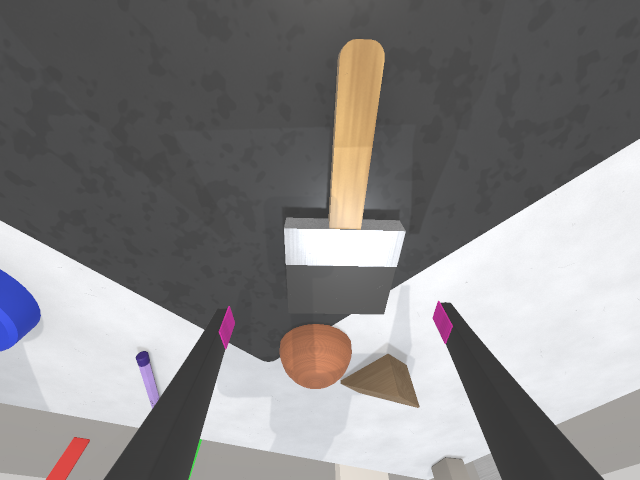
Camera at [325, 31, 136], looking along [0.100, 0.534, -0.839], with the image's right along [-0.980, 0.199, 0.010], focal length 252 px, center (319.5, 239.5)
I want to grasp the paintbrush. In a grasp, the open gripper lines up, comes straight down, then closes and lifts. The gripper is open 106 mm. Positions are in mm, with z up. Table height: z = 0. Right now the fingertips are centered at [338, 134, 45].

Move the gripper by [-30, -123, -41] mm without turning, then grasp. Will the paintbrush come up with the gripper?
No
